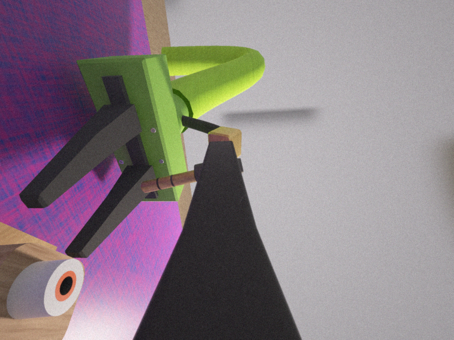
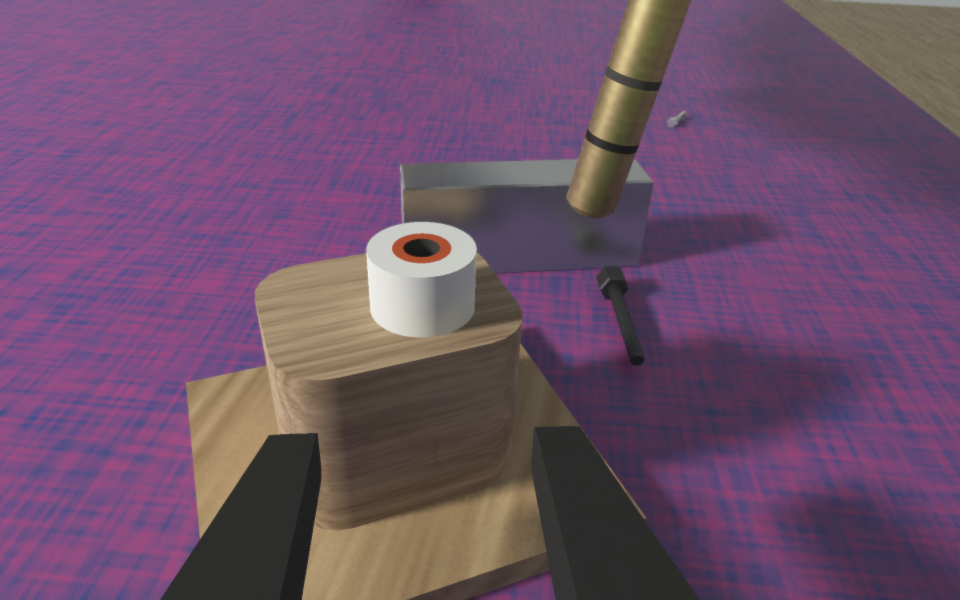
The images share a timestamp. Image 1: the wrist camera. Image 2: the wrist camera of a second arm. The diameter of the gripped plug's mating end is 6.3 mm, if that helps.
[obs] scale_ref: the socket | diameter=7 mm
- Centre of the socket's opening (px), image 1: [66, 285]
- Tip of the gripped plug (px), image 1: [143, 187]
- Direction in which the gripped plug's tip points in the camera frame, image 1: [-0.97, 0.22, 0.07]
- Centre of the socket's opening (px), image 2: [421, 247]
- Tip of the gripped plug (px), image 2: [588, 209]
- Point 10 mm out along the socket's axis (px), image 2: [420, 200]
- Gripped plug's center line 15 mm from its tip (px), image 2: [627, 93]
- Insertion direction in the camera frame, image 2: [-0.03, 0.82, 0.57]
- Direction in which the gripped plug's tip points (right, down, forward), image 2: [-0.22, 0.81, 0.54]
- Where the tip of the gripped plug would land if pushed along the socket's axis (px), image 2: [566, 373]
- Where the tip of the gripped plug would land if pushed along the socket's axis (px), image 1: [91, 191]
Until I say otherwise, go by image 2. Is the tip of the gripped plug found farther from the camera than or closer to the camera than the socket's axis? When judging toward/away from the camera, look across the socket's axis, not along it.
Closer
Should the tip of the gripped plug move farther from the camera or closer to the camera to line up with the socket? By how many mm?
35 mm farther
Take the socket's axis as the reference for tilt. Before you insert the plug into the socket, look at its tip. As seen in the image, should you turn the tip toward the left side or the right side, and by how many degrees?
The right side, 10.5 degrees
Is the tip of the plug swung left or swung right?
It's swung left.
